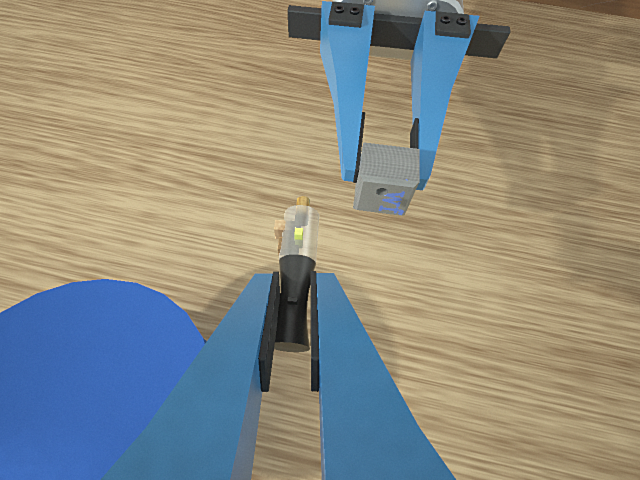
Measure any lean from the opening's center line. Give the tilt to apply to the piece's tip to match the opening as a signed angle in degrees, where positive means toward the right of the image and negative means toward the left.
+4°

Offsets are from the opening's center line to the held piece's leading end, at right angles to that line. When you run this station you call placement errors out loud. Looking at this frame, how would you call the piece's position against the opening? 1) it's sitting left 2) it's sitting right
1

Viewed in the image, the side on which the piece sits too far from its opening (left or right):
Left

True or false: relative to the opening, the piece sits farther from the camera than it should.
False

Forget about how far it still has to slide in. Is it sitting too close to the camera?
Yes

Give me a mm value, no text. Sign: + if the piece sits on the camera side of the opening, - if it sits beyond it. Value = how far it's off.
20.2
